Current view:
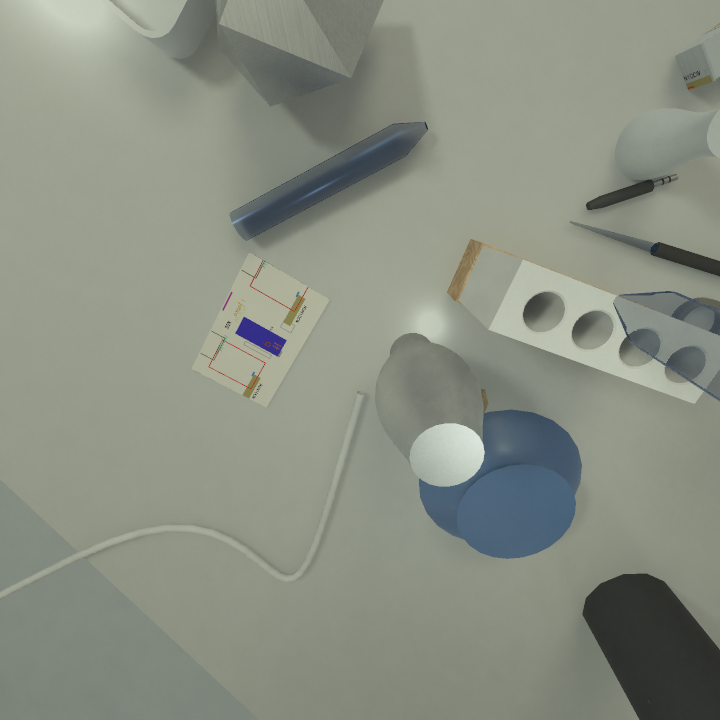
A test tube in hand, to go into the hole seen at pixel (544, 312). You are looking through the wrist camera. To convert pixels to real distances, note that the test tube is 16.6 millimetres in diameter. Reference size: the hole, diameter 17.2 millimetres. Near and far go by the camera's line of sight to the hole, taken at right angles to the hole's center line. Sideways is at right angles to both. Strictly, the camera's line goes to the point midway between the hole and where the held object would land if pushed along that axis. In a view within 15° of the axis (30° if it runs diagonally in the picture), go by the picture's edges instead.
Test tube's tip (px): (620, 300)
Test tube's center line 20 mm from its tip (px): (671, 328)
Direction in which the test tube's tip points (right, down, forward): [-0.10, -0.48, 0.87]
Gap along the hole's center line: 44 mm
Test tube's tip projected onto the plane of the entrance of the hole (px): (554, 276)

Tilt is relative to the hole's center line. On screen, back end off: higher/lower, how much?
Lower, 4.7°

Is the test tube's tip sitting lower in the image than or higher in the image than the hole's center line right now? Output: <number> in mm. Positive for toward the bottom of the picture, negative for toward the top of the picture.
-14

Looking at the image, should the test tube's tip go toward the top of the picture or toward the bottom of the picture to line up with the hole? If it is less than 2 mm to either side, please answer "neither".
Down

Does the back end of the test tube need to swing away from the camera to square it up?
No

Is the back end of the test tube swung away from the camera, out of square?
Yes
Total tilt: 9.9 degrees
